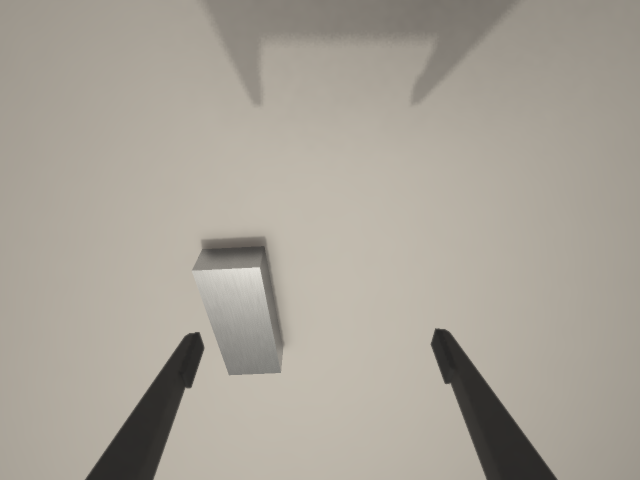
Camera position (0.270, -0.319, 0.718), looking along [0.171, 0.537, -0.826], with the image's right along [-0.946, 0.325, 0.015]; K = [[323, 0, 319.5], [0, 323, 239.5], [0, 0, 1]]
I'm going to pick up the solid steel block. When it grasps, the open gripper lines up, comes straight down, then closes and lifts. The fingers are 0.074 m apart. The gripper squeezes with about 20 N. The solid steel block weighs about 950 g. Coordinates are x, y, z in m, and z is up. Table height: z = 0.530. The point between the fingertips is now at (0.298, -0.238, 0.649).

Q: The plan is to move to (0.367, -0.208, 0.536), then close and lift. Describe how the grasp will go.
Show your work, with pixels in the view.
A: Open fingertips: (183, 256) and (289, 254)
Their height above the table: 0.006 m
Way in: clear.
The fingers overlap it by 0.017 m from their tips.
Width at the pads: 0.044 m
Once gripped, the pads press on it head-on.
Weight: about 950 g
Center of mass: (245, 316), 0.056 m horizontally from the middle of where it's gripped
That's more twist than the pads can resist.
Answer: It swings in the fingers, since they grip too far from its center of mass.
